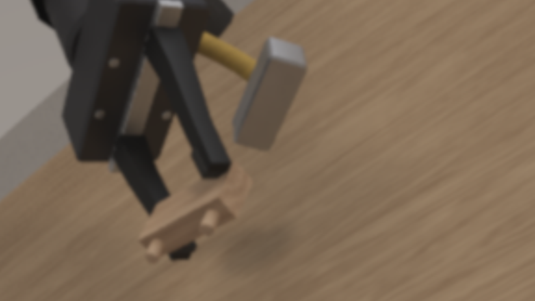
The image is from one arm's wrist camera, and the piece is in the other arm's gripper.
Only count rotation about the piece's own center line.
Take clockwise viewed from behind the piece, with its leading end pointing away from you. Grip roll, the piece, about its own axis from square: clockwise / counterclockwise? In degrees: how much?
counterclockwise, 30°

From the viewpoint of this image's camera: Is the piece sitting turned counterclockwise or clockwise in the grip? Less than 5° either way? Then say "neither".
clockwise

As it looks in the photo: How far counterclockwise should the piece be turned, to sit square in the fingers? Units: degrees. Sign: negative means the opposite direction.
+30

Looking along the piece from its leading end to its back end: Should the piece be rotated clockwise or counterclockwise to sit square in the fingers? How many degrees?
counterclockwise, 30°
